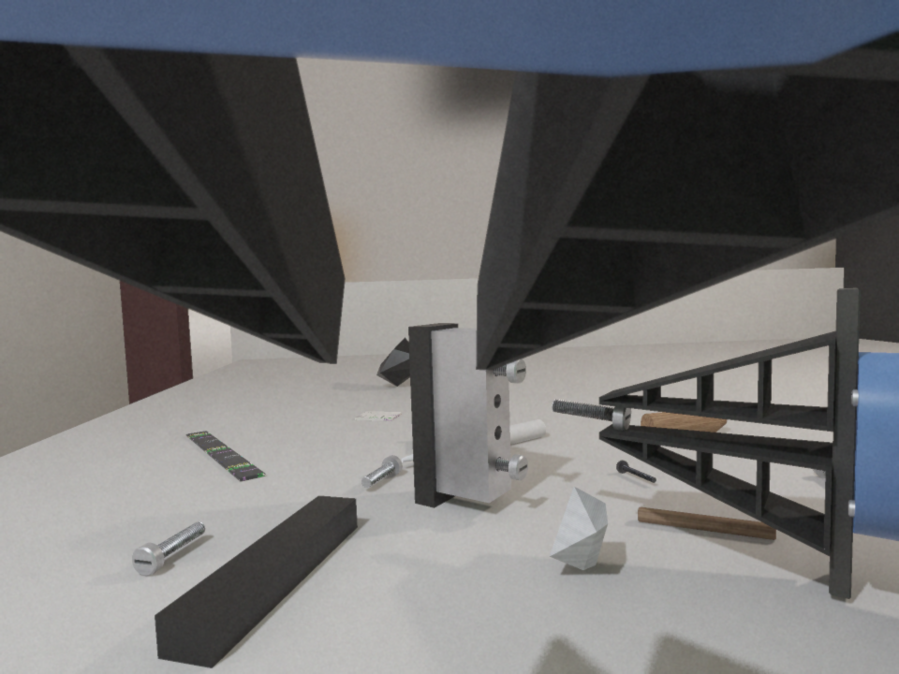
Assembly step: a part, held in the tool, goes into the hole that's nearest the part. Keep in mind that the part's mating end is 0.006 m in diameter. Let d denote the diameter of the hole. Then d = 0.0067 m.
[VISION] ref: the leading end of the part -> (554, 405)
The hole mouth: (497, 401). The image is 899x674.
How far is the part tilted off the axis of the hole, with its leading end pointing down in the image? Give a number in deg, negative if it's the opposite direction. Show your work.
Leading end at (554, 405)
30 mm back along its center line: (624, 416)
If it were straight, that would be at (623, 412)
The difference has a component of 4.3 px down in the image
At about 2.5 px/mm, that's 4.3 / 2.5 = 1.7 mm
Its tail end leans asin(1.7 / 30) = 3° that way, so its leading end points up in the image
Final answer: -3
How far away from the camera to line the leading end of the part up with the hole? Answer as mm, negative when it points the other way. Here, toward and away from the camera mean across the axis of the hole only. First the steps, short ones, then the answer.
Leading end at (554, 405), hole at (497, 401)
Gap along the axis ≈ 28.6 mm
Pushed straight in, it lands at (496, 399)
Its miss has a component of 1.0 px toward the camera
Scale that way ≈ 1.07 px/mm
Offset = 1.0 / 1.07 = 0.9 mm
Final answer: 0.9
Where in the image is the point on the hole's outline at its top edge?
(498, 393)
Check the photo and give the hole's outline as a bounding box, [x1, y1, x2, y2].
[493, 393, 500, 408]
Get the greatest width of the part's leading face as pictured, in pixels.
13 px
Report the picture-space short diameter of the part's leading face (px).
5 px
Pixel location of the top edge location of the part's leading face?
(555, 398)
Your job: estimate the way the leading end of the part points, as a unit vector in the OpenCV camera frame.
[-0.84, -0.09, 0.54]
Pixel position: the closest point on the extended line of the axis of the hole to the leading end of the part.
(555, 406)
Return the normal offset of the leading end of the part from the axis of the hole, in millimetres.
1.2 mm
